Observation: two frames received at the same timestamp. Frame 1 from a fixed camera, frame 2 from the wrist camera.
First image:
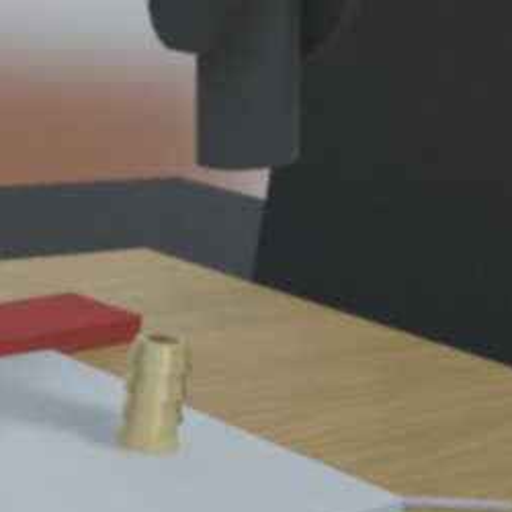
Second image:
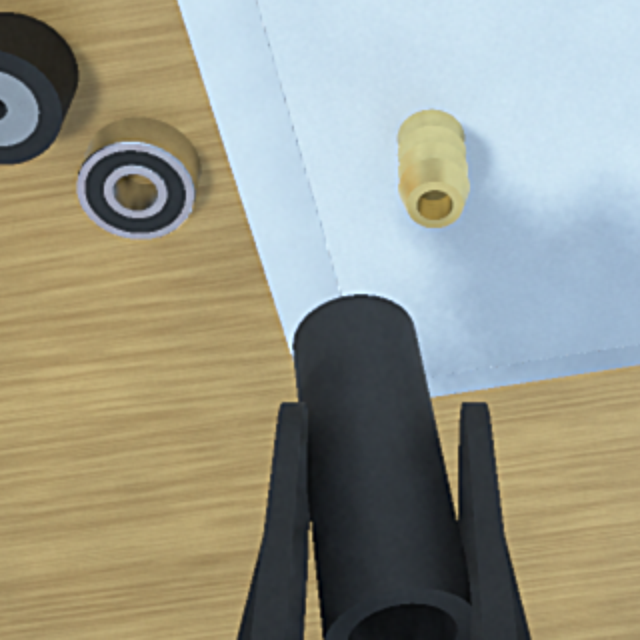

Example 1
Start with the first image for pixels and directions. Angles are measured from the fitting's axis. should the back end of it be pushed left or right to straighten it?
right
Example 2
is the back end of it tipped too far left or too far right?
left
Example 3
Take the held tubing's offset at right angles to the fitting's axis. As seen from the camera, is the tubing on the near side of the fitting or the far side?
far
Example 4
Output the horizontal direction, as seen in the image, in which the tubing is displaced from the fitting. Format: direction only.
right
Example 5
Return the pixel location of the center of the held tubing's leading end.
[246, 161]
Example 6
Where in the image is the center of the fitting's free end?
[162, 339]
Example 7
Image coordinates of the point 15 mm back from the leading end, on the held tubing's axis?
[247, 63]
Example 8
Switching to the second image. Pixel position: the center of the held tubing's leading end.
[354, 339]
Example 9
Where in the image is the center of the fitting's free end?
[434, 205]
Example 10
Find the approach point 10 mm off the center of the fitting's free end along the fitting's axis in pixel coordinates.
[437, 247]
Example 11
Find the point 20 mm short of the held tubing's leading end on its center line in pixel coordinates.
[374, 465]
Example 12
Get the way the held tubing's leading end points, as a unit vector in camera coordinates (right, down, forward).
[-0.13, -0.53, 0.83]
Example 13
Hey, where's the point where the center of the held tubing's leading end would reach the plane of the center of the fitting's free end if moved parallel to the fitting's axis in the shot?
[358, 207]
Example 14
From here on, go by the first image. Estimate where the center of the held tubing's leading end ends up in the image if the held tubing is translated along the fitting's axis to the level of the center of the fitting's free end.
[218, 335]
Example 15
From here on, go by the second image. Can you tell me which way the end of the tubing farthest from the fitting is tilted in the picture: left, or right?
Right
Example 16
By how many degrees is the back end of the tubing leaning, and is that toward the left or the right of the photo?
8°, toward the right.
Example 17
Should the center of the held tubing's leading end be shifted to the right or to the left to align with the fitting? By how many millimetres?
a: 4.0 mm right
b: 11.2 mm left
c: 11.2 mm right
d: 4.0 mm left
c
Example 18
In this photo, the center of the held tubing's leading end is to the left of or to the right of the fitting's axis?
left
